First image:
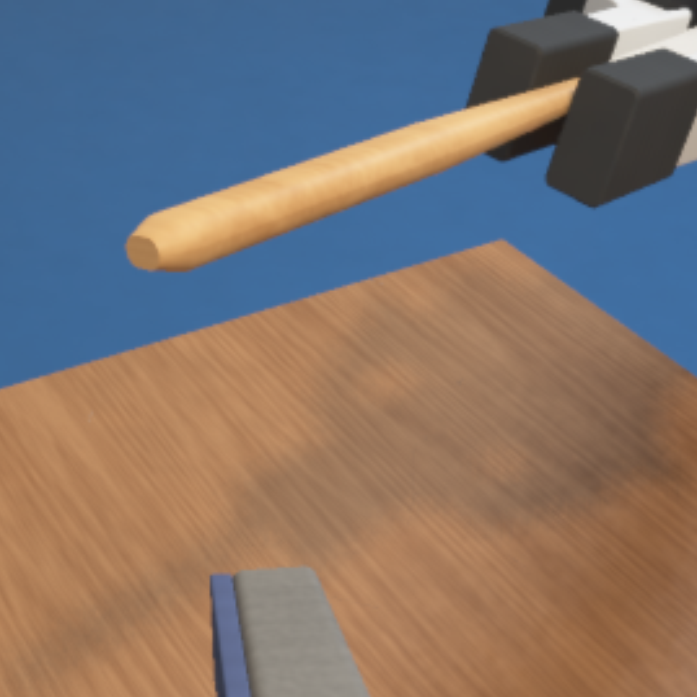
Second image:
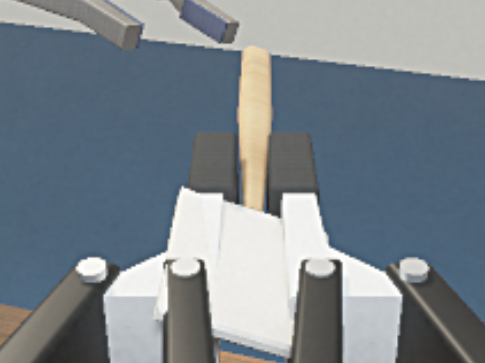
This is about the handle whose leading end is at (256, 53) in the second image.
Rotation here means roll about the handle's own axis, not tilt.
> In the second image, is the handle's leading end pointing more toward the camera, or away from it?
away
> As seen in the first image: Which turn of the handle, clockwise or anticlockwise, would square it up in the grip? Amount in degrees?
clockwise, 19°
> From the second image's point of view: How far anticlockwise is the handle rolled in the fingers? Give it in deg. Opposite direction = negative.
-19
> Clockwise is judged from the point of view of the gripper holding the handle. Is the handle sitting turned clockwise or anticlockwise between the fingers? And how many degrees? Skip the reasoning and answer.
clockwise, 19°
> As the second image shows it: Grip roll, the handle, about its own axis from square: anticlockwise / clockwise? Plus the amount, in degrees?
clockwise, 19°
